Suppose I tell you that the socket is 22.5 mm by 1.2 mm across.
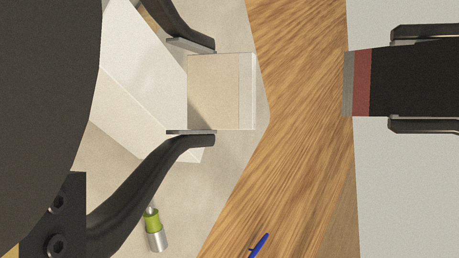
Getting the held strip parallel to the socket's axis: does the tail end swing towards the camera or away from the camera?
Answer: Away
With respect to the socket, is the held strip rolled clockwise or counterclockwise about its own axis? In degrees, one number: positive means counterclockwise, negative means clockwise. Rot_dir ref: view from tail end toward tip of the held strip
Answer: -2
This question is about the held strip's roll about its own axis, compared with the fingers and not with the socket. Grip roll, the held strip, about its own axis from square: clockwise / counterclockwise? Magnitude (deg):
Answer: Clockwise, 7°
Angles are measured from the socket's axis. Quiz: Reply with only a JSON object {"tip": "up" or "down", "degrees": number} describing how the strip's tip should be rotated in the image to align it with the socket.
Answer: {"tip": "up", "degrees": 2}
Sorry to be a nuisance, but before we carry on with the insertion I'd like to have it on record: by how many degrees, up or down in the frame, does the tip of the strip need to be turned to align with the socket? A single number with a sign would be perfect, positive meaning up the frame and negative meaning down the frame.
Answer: +2°
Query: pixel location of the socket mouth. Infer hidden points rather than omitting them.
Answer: [254, 91]
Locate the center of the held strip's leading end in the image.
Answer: [343, 84]
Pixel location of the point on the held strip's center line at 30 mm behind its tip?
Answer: [436, 78]
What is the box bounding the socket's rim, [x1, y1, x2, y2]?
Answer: [254, 58, 255, 123]
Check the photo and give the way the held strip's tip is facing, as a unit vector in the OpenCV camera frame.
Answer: [-0.66, -0.03, 0.75]
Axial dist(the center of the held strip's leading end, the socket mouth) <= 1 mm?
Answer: No
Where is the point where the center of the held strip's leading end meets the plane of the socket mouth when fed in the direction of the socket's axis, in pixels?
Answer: [255, 86]
